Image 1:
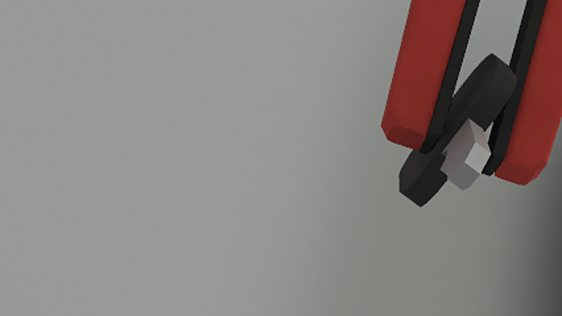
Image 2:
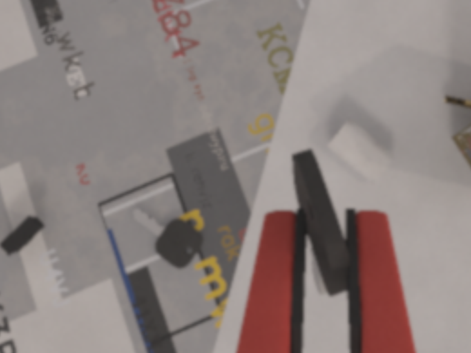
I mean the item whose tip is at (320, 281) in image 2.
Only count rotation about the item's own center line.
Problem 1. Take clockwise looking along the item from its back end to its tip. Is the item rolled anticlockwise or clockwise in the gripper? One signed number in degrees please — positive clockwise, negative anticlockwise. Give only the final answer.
-18
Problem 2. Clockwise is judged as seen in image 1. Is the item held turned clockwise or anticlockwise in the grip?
clockwise
